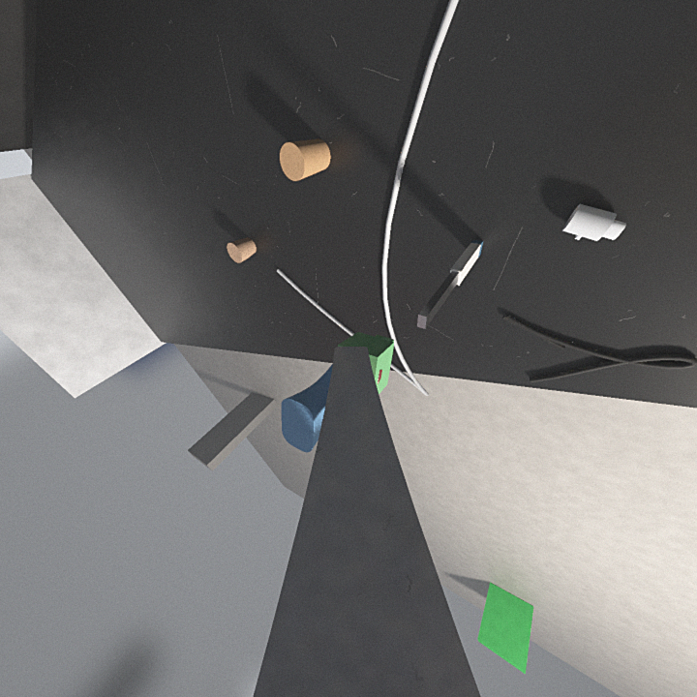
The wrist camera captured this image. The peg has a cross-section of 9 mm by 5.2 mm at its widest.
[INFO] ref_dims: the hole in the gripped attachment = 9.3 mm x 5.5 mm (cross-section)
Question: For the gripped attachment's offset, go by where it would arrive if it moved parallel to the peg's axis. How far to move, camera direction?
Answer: 8 mm toward the camera.

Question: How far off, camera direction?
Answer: 8 mm too far from the camera.

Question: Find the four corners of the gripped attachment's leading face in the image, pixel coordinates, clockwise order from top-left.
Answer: (376, 334), (394, 339), (390, 362), (373, 356)

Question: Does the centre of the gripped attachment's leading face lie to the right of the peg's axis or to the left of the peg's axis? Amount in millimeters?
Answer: Left, 8 mm

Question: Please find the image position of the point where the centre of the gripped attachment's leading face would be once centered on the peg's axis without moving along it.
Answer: (401, 349)

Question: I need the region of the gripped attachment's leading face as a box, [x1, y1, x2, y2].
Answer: [373, 334, 394, 362]

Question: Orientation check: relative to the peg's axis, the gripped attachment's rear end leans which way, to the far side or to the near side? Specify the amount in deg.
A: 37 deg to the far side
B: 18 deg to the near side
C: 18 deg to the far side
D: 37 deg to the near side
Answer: B

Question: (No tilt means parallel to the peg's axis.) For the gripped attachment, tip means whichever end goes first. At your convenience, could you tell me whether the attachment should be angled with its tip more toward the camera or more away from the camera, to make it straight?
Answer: Toward

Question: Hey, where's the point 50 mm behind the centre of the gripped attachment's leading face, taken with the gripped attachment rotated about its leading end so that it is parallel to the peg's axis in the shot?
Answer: (332, 412)

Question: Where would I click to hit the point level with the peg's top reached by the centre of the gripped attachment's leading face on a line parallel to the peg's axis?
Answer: (405, 321)

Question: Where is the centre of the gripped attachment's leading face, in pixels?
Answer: (383, 348)

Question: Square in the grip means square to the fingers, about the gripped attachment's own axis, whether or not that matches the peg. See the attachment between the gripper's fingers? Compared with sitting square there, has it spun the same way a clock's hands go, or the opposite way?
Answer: It has spun the opposite way to a clock's hands, by 6°.

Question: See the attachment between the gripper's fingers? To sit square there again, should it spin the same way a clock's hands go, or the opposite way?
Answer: It should spin the same way as a clock's hands, by 6°.

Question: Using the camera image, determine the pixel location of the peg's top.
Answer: (421, 321)

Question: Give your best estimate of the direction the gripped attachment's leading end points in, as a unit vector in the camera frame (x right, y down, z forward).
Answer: [0.50, -0.33, 0.80]

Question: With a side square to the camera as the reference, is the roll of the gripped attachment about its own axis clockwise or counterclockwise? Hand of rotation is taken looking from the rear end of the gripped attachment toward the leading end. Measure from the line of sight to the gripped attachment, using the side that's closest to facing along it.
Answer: Counterclockwise

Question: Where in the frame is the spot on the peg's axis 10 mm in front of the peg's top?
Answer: (415, 331)

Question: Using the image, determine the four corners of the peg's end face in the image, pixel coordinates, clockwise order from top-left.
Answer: (418, 314), (426, 316), (425, 329), (417, 326)
